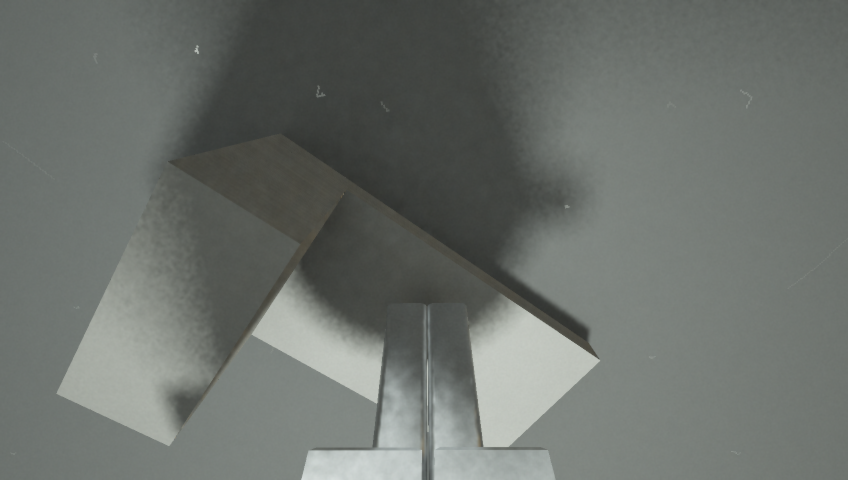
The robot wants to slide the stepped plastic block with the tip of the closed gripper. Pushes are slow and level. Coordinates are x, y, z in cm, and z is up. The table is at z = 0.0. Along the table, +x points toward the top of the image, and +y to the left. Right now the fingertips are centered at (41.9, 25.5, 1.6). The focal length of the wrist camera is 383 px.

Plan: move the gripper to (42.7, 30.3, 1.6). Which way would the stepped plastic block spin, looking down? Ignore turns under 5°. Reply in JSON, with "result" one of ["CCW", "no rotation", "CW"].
{"result": "no rotation"}

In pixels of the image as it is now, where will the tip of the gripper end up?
(247, 291)

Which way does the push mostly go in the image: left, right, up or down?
left
